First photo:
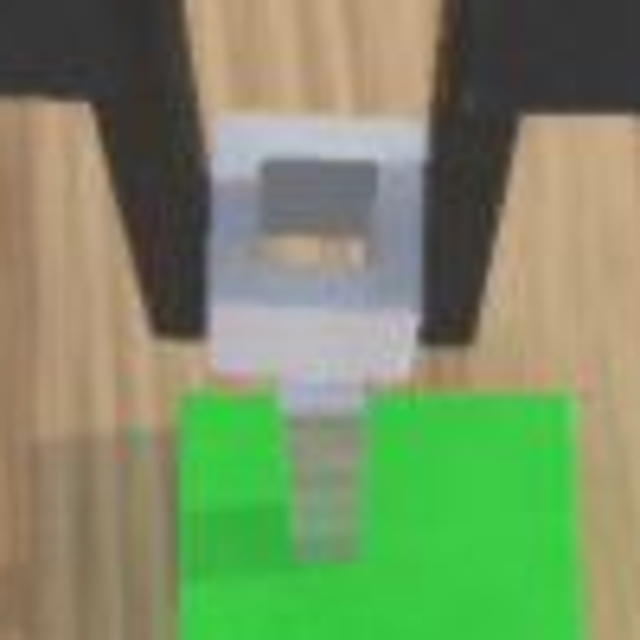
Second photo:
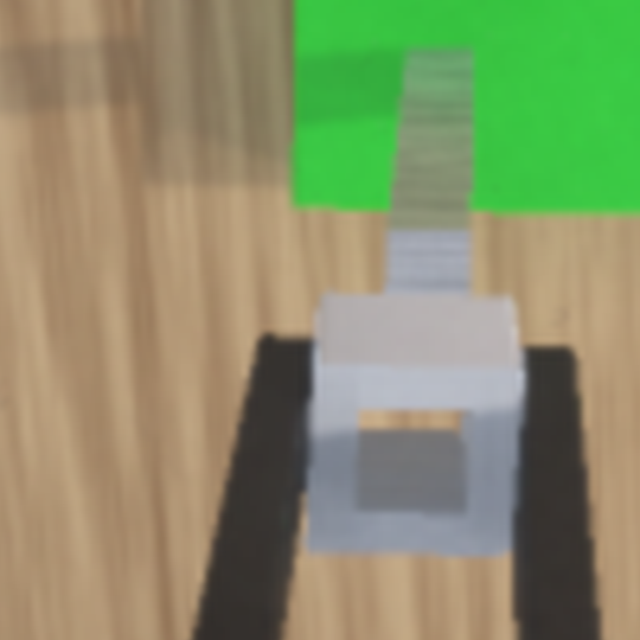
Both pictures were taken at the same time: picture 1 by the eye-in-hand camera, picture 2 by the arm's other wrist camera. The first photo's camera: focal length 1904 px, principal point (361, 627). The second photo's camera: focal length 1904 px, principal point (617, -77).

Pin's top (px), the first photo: (322, 375)
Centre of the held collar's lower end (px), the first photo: (311, 287)
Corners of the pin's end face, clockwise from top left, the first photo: (279, 335), (364, 335), (365, 415), (279, 415)
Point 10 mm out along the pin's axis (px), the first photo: (321, 337)
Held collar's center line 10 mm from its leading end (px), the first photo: (315, 235)
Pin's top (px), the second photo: (428, 269)
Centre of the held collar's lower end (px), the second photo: (412, 381)
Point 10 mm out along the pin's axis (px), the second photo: (425, 315)
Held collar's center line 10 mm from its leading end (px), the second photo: (413, 436)
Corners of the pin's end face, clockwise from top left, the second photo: (386, 230), (471, 231), (468, 308), (385, 306)
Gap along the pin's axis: 22.5 mm
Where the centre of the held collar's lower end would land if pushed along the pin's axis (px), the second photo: (419, 271)
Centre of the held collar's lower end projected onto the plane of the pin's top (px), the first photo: (313, 377)
